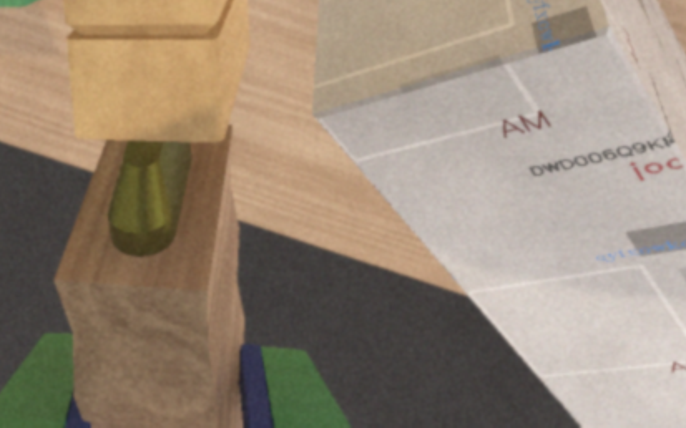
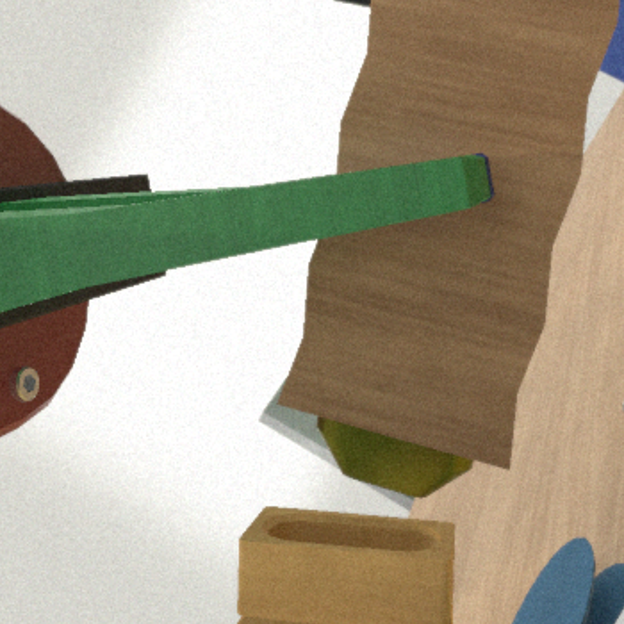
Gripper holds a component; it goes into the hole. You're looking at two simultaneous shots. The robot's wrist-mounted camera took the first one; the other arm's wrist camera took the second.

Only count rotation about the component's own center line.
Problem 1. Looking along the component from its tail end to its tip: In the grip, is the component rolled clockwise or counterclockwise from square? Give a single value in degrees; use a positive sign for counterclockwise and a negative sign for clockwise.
+7
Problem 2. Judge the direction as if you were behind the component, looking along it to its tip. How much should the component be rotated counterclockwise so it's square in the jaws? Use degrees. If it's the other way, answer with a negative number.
-7
